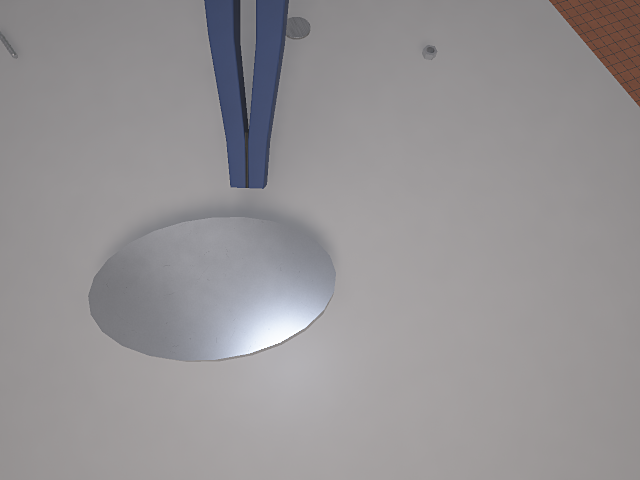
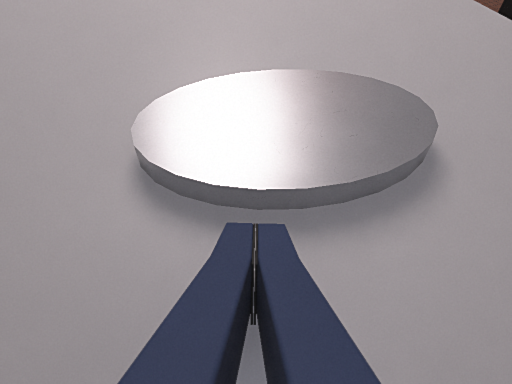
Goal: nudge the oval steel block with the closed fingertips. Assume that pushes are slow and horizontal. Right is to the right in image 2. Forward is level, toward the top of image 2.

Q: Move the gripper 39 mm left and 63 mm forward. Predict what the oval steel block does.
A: It slides, and turns clockwise by about 30° (seen from above).
